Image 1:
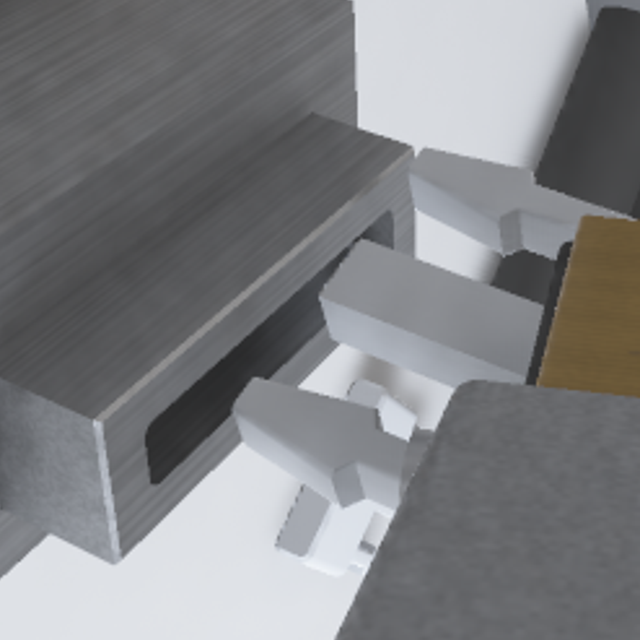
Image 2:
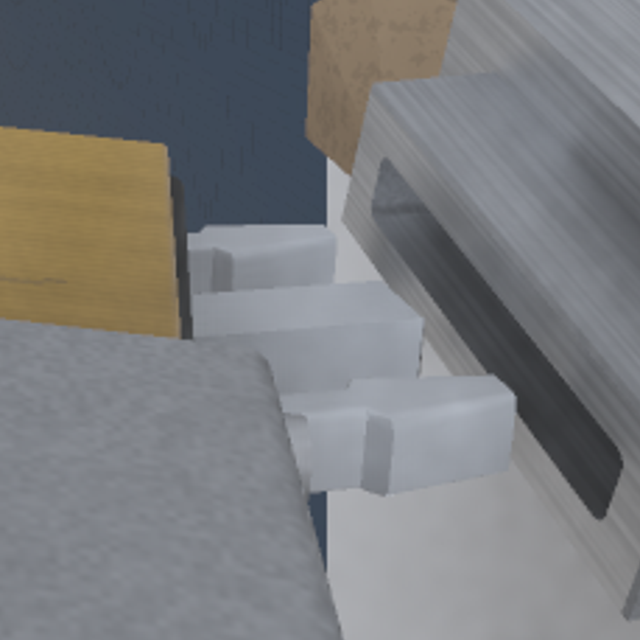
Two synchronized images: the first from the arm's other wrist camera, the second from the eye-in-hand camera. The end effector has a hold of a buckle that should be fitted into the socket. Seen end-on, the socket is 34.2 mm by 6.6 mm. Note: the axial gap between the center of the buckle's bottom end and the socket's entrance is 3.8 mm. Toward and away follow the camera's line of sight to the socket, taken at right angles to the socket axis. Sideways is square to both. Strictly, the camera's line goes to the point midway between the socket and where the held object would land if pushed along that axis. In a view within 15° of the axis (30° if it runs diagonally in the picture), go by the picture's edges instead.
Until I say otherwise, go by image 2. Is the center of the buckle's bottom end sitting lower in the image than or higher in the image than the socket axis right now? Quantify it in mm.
0 mm
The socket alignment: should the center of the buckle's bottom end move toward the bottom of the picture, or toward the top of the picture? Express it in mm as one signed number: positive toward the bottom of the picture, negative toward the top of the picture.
0
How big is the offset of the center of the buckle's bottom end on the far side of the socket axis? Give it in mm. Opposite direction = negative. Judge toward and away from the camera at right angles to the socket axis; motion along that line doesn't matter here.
6
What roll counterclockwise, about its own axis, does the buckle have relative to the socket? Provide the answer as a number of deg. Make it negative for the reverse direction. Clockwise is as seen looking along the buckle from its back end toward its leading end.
16
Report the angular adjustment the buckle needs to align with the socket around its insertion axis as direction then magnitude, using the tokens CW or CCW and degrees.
CW 16
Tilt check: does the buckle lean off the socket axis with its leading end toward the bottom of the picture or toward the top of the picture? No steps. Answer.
down
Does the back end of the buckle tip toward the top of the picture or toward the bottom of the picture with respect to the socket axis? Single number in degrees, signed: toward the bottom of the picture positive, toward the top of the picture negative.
-2
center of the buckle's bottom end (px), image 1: [341, 286]
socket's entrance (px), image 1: [284, 334]
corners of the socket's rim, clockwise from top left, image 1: [143, 428], [392, 204], [394, 260], [151, 491]
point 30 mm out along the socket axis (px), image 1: [585, 455]
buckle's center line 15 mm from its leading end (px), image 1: [491, 344]
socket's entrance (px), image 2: [480, 319]
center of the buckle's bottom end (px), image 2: [403, 334]
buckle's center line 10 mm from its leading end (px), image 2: [289, 344]
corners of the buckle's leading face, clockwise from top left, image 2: [320, 221], [517, 395], [508, 475], [314, 286]
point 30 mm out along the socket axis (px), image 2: [118, 367]
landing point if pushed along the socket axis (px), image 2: [445, 328]
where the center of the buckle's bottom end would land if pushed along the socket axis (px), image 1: [306, 273]
